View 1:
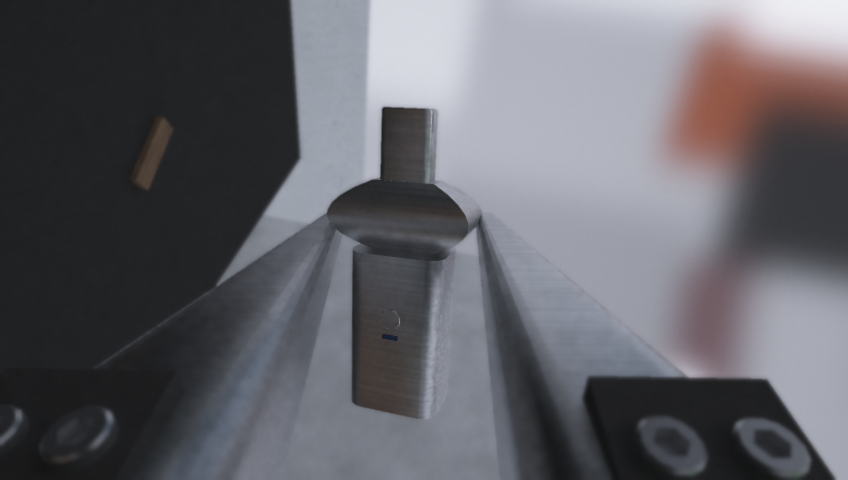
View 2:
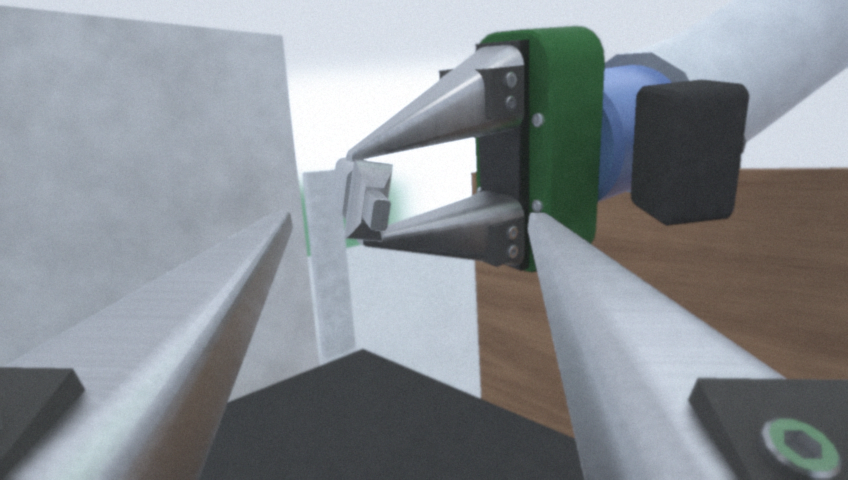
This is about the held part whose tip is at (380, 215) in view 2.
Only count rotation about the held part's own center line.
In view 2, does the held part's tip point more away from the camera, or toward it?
toward
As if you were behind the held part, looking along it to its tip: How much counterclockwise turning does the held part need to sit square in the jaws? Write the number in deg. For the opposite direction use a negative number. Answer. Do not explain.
-15
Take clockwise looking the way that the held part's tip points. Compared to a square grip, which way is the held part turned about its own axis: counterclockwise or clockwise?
counterclockwise
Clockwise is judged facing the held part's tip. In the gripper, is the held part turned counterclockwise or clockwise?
clockwise
